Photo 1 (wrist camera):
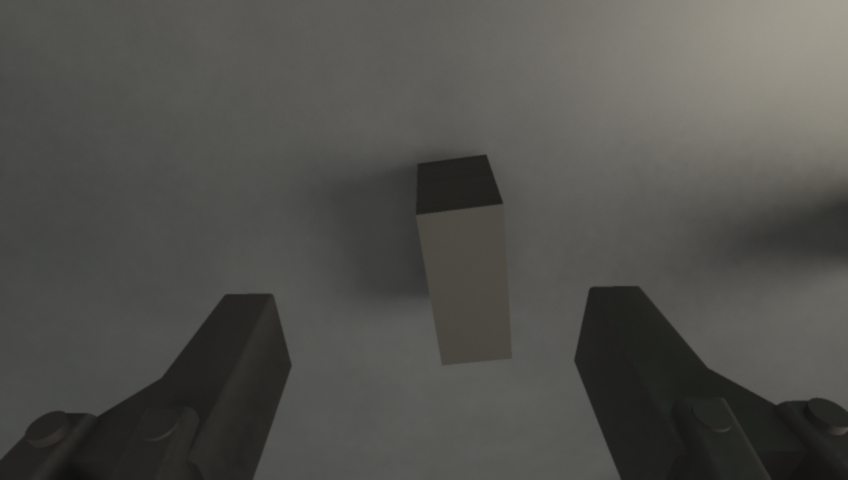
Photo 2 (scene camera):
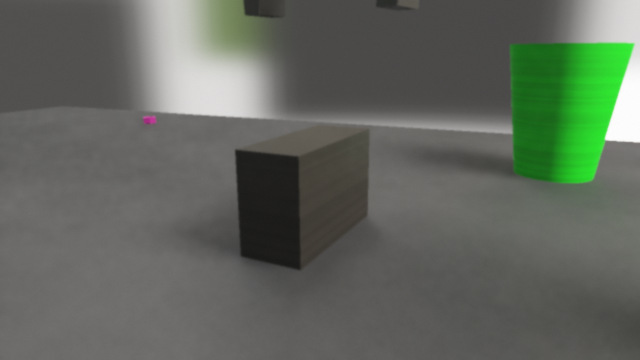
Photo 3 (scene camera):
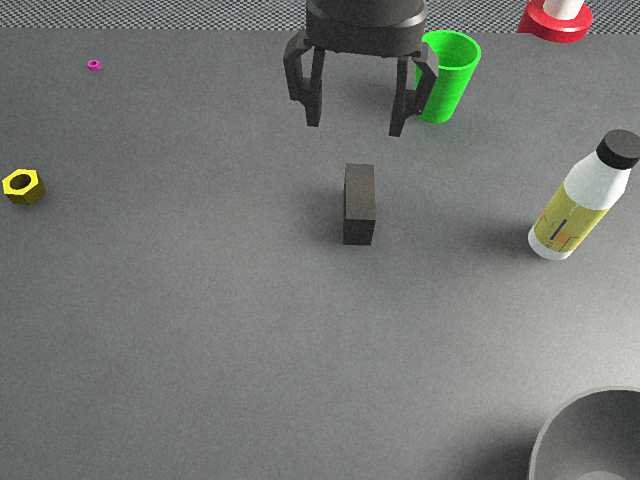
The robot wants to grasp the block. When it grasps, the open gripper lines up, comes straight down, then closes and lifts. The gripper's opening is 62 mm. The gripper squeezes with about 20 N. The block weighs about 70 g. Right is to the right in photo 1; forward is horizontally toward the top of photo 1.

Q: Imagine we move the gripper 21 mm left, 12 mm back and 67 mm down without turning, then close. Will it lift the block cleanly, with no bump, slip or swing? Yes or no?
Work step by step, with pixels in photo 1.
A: Open fingertips: (282, 223) and (458, 219)
Their height above the table: 28 mm
Way in: a finger hits the block at (464, 213).
Answer: No

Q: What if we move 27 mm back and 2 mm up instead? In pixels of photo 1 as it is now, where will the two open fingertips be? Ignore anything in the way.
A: (299, 425) and (562, 420)

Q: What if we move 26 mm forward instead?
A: (258, 222) and (608, 215)

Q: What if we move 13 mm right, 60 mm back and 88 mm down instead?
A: (386, 296) and (524, 293)

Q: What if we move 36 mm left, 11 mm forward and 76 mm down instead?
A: (232, 154) and (413, 150)
